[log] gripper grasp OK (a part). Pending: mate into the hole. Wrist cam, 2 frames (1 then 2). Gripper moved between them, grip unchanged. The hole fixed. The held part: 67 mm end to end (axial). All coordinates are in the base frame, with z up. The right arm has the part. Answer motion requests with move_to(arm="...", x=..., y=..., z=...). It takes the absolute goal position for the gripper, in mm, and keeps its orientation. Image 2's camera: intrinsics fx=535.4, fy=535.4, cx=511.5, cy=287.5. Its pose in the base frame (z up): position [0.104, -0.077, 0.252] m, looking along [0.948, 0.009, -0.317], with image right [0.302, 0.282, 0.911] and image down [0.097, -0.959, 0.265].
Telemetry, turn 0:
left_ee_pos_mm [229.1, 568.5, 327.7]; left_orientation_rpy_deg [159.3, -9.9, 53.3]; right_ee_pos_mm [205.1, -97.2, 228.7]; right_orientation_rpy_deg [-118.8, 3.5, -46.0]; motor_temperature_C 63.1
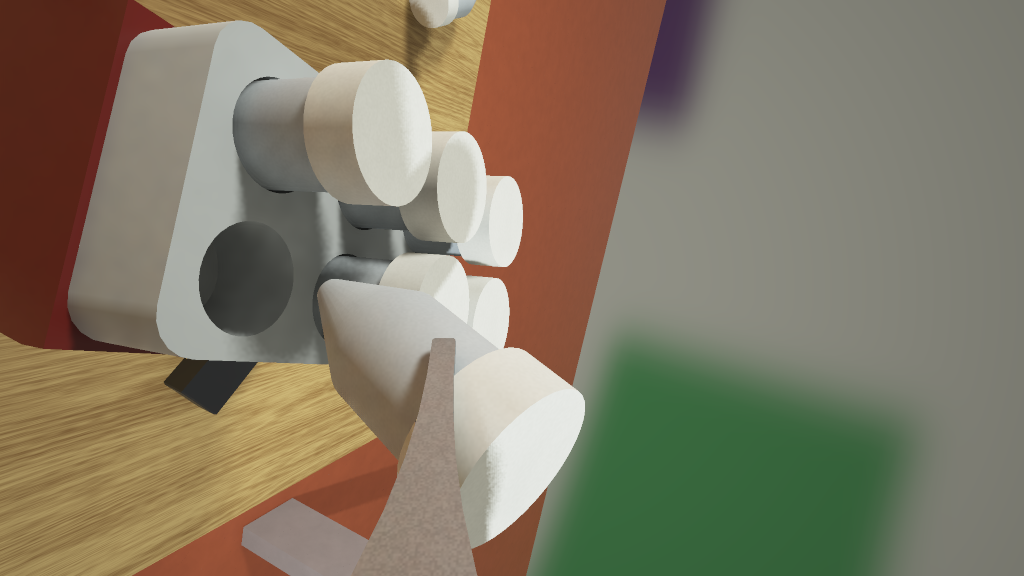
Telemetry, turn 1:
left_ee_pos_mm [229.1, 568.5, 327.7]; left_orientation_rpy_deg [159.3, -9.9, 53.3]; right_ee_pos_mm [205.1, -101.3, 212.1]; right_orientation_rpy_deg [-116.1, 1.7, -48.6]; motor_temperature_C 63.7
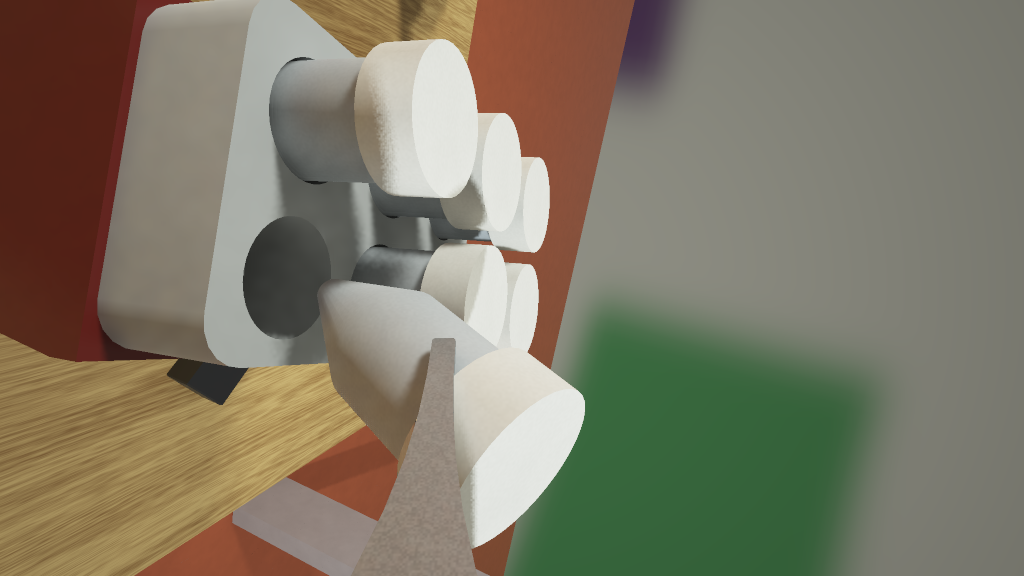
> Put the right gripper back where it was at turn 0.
move_to(arm="right", x=205.1, y=-97.2, z=228.7)
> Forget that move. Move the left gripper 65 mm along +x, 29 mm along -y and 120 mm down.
move_to(arm="left", x=294.1, y=539.5, z=207.7)
